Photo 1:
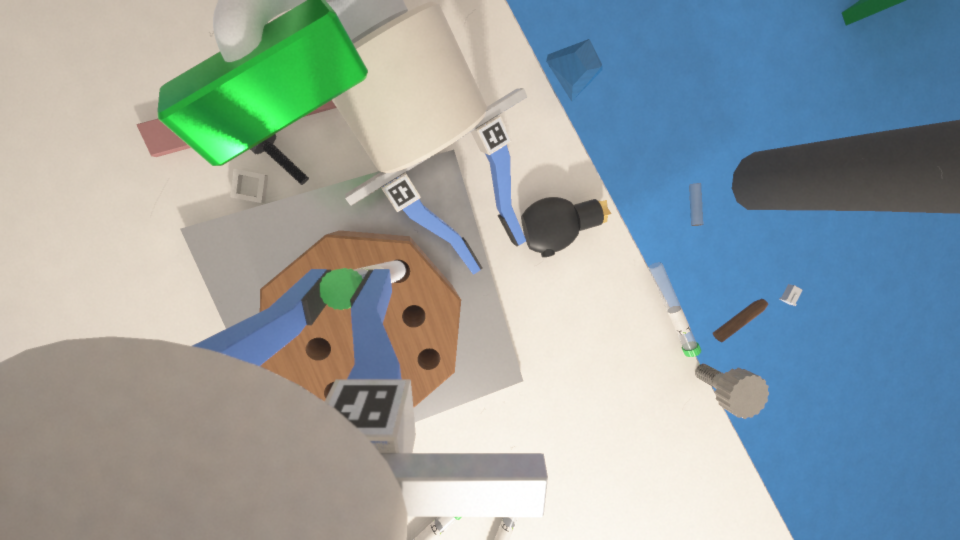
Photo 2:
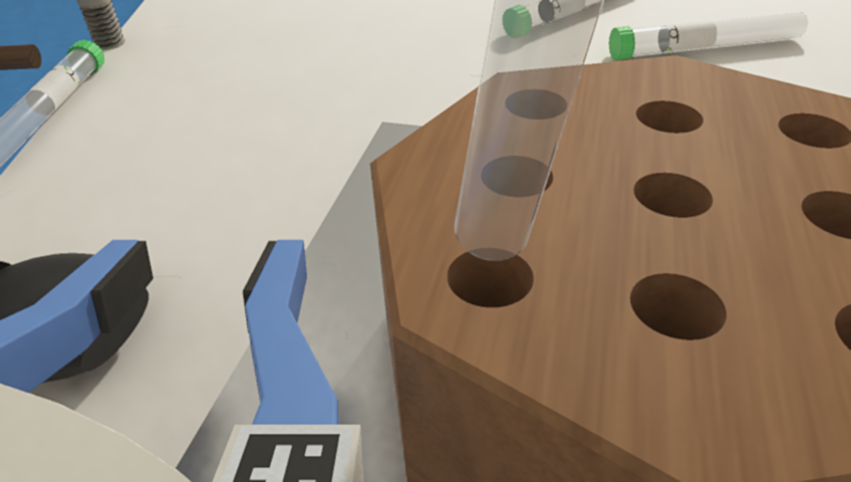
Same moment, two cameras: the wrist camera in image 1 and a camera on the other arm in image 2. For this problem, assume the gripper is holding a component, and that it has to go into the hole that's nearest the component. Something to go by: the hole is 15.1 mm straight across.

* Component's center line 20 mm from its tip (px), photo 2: (514,138)
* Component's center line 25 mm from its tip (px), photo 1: (385,273)
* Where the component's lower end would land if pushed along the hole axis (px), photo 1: (396,267)
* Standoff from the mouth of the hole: 11.9 mm

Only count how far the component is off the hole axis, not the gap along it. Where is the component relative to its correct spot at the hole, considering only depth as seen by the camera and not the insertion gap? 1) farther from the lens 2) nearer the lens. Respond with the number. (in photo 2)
2
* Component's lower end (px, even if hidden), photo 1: (395,270)
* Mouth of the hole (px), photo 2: (490,276)

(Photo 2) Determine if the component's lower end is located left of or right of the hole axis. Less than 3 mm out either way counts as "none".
none

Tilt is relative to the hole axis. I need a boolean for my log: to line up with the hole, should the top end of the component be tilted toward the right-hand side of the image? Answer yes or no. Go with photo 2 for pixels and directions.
no
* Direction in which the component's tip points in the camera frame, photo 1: [0.00, -0.08, 1.00]

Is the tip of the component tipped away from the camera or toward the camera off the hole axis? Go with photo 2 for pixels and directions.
Away

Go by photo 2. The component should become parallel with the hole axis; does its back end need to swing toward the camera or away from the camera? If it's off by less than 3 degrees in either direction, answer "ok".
Away
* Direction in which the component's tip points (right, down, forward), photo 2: [-0.08, 0.64, 0.76]
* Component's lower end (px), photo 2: (490,234)
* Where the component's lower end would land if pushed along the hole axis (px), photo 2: (488,287)
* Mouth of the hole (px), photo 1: (398,271)
